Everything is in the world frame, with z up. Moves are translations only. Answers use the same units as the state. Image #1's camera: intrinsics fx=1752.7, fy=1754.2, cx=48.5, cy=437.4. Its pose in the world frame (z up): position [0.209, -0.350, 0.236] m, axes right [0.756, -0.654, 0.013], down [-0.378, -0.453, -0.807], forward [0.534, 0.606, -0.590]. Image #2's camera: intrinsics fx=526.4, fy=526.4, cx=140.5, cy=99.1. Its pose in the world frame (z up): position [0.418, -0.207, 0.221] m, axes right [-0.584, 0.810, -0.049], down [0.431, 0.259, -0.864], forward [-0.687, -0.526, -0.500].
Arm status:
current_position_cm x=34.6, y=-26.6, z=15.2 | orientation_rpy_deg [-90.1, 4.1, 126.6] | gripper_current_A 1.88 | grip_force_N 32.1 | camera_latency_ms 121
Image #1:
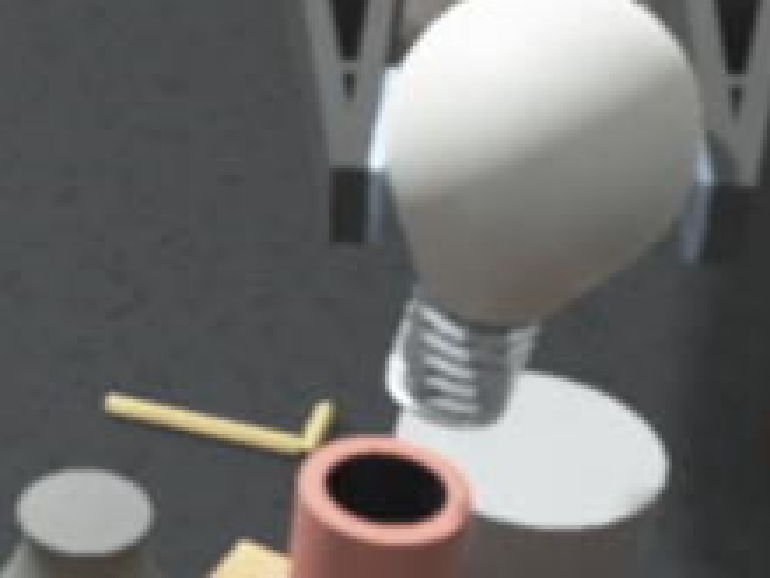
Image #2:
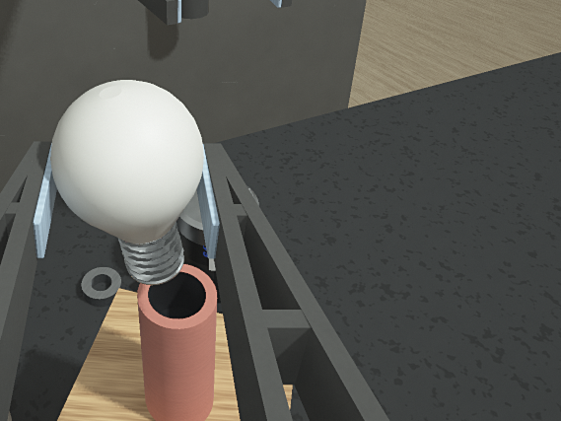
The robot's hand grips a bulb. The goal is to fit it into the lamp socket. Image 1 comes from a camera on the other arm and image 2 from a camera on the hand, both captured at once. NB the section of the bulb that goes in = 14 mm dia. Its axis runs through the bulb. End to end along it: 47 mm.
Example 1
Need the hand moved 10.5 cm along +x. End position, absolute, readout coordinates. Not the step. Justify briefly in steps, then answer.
Now at x=34.6, y=-26.6, z=15.2
Move by x=10.5, y=0.0, z=0.0
x: 34.6 + 10.5 = 45.1
y: -26.6 + 0.0 = -26.6
z: 15.2 + 0.0 = 15.2
Answer: x=45.1, y=-26.6, z=15.2
